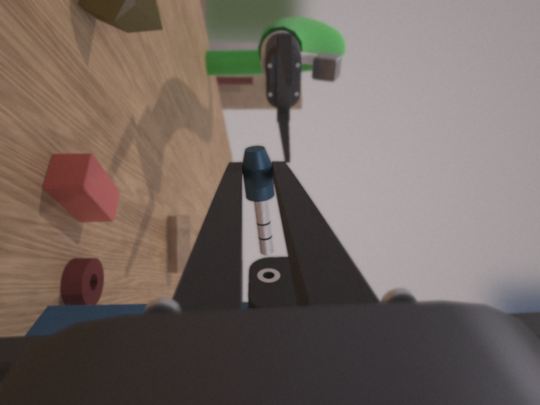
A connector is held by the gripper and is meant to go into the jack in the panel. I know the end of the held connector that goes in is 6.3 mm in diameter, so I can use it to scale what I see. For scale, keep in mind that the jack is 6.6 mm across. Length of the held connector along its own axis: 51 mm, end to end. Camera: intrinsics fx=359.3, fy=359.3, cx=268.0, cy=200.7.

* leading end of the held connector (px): [267, 252]
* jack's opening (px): [268, 275]
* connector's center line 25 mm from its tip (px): [261, 205]
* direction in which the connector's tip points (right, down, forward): [0.10, 0.89, 0.44]
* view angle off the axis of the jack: 54°
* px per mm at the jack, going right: 1.9
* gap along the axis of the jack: 25.0 mm
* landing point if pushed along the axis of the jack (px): [267, 295]
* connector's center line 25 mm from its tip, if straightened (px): [267, 204]
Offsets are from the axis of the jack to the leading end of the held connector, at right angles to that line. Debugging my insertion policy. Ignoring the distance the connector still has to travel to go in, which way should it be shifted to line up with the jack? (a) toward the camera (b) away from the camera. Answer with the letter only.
b
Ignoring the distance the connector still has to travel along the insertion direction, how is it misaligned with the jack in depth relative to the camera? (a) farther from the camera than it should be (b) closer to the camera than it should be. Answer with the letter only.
b
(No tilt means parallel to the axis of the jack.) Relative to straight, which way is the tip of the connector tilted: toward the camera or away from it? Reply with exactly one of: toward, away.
away
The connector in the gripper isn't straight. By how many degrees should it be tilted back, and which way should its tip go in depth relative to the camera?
2°, tip toward the camera
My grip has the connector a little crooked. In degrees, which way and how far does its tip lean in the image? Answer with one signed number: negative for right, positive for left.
-6°
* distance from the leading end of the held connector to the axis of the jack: 16.7 mm
